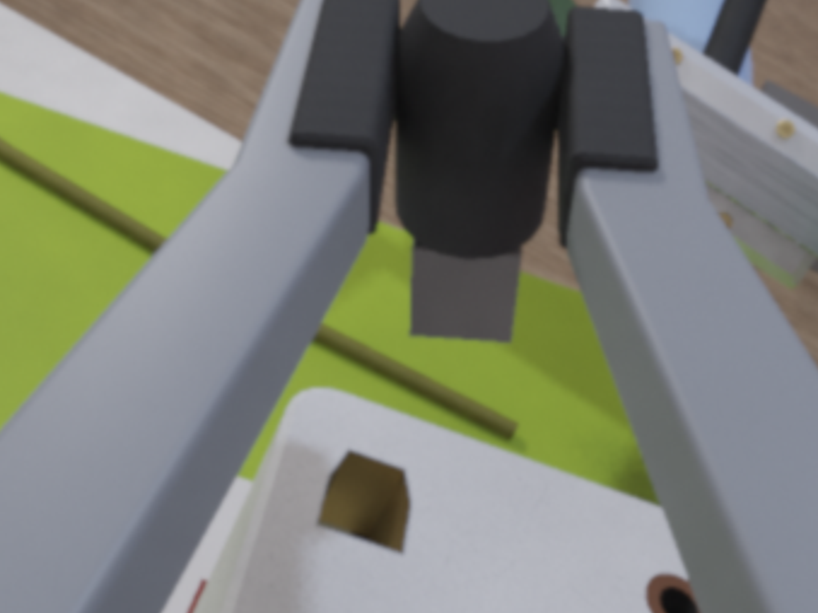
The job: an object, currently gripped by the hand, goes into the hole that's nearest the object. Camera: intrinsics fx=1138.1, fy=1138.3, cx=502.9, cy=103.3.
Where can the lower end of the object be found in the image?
(463, 294)
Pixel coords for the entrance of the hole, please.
(368, 498)
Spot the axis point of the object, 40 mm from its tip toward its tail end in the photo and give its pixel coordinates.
(481, 46)
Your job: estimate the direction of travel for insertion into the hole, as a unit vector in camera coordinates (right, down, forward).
[-0.39, 0.79, 0.46]
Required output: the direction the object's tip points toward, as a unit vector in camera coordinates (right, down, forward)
[-0.07, 0.74, 0.67]
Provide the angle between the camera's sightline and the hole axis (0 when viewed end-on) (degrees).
42°
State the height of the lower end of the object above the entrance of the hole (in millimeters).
43.2 mm
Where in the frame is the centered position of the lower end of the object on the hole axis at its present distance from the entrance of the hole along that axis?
(483, 285)
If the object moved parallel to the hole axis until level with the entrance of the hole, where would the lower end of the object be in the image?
(349, 509)
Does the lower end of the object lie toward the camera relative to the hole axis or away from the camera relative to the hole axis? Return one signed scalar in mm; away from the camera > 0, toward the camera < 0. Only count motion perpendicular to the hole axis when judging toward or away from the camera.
-3.6
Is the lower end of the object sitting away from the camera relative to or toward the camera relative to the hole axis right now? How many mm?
Toward, 3.6 mm
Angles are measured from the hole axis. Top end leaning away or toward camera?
toward
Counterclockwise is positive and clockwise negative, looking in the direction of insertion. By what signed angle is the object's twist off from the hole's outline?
+5°
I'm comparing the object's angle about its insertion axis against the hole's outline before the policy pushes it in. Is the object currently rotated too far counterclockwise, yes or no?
Yes.
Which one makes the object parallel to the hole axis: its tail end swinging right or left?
Right
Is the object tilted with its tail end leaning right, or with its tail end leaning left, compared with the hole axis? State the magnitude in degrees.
Left, 15°
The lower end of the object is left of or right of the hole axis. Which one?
Left
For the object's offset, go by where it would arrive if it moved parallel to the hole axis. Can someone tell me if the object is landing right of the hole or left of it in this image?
It's landing left of it.
